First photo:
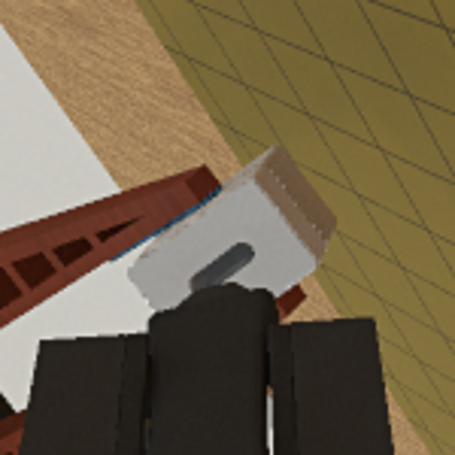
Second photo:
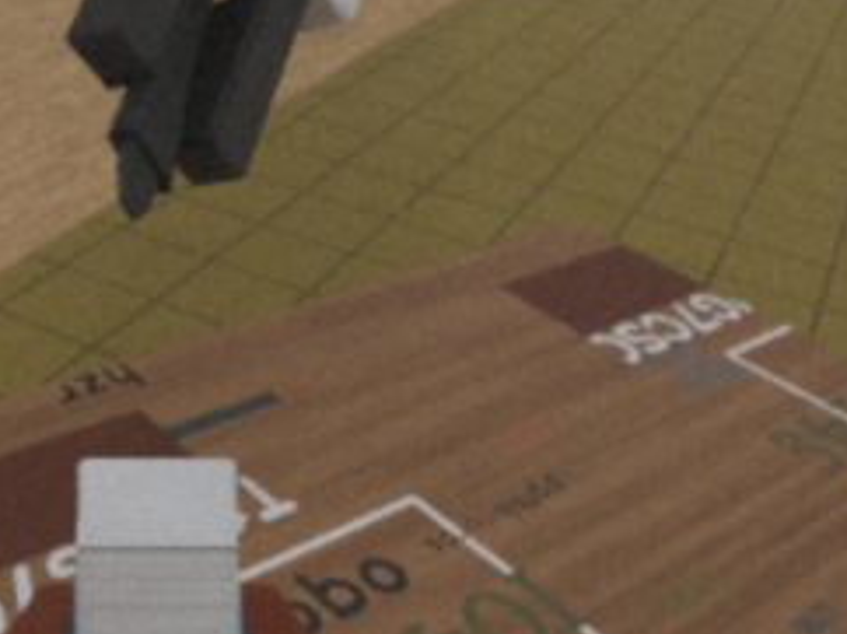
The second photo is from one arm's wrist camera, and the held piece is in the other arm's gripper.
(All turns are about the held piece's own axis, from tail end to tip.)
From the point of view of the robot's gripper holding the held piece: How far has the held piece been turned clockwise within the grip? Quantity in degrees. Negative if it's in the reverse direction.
-10
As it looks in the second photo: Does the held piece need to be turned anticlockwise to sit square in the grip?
Yes
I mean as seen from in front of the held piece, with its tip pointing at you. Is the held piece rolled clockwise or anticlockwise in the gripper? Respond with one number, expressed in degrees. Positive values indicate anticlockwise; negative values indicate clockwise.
-10
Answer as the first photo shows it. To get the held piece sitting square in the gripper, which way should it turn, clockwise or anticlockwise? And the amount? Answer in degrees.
10° clockwise
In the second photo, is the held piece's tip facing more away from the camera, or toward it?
Toward
